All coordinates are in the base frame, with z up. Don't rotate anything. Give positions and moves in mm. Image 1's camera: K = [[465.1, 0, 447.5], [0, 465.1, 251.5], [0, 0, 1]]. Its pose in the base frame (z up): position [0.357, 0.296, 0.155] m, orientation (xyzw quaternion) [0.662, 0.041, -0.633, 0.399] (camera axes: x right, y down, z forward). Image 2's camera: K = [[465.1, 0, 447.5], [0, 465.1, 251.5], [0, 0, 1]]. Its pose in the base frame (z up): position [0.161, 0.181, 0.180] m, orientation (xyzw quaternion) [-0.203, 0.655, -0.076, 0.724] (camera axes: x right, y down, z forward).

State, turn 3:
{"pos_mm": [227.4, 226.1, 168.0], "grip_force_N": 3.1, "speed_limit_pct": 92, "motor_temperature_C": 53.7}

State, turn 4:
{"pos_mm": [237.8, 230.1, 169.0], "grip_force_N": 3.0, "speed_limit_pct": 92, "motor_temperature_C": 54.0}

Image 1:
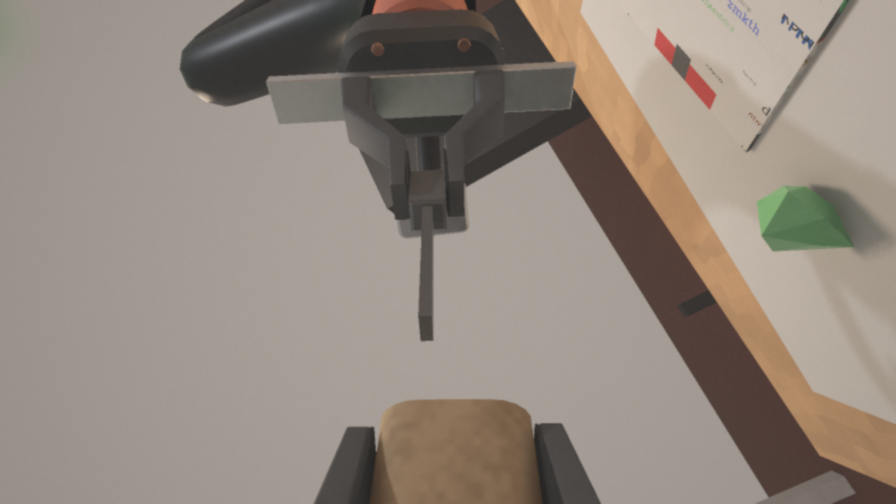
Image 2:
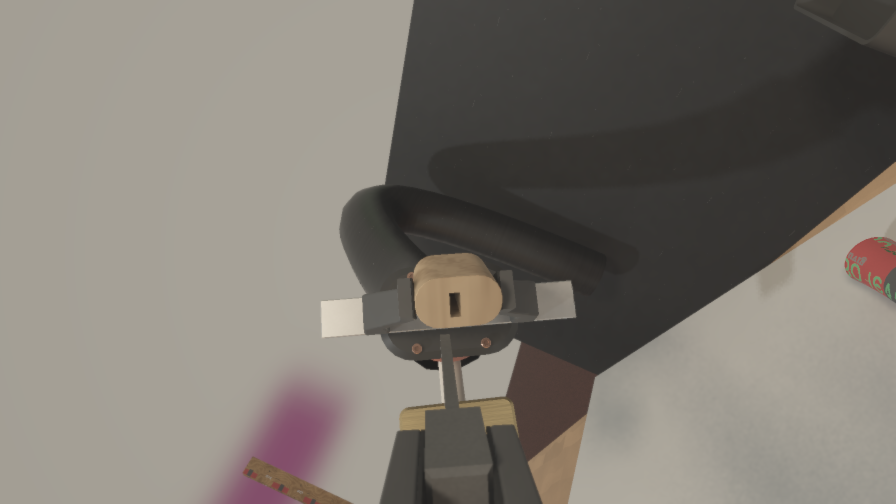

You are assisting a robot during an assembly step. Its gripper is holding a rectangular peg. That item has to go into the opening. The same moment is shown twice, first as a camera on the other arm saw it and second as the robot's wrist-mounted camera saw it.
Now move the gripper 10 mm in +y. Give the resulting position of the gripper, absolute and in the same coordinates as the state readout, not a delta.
[237.8, 240.1, 169.0]
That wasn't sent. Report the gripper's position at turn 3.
[227.4, 226.1, 168.0]
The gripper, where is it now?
[237.8, 230.1, 169.0]
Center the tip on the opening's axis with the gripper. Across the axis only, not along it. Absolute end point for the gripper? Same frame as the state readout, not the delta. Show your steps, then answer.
Now at [237.8, 230.1, 169.0]
Move by [0.6, -7.6, -1.8]
x: 237.8 + 0.6 = 238.4
y: 230.1 - 7.6 = 222.5
z: 169.0 - 1.8 = 167.2
So: [238.4, 222.5, 167.2]
